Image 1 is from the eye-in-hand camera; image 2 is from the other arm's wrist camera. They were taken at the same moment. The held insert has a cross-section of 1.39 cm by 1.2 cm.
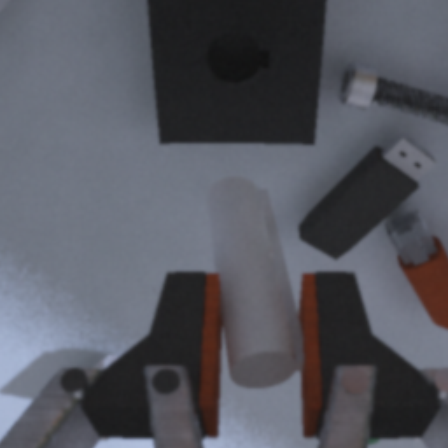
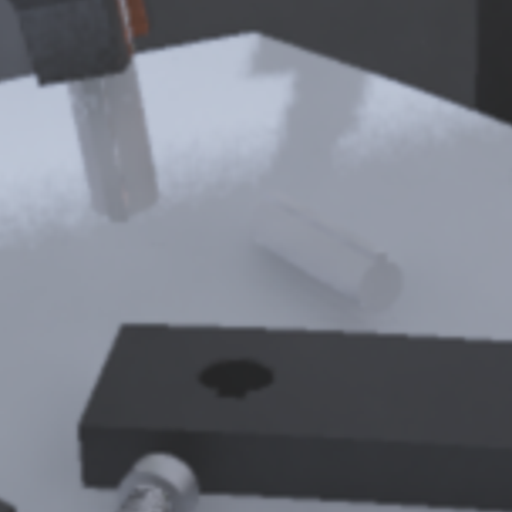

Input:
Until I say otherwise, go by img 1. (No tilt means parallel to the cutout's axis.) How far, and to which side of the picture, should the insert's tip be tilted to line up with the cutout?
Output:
8.9° to the right
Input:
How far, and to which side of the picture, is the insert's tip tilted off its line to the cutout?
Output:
8.9° to the left
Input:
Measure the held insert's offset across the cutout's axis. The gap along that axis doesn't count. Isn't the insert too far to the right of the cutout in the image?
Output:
Yes
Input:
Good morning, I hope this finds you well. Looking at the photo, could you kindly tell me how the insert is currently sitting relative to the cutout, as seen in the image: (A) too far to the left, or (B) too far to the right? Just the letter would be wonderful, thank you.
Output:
B
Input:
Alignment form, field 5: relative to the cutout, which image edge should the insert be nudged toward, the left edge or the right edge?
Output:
Left edge
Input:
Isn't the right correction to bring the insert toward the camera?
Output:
Yes
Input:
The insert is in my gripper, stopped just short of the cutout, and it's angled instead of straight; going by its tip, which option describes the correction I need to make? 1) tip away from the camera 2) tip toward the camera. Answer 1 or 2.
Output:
1
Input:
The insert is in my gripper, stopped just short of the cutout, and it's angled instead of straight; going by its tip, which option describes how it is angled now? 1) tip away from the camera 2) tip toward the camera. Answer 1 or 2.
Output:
2
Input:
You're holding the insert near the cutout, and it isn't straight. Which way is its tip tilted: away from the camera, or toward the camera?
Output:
toward
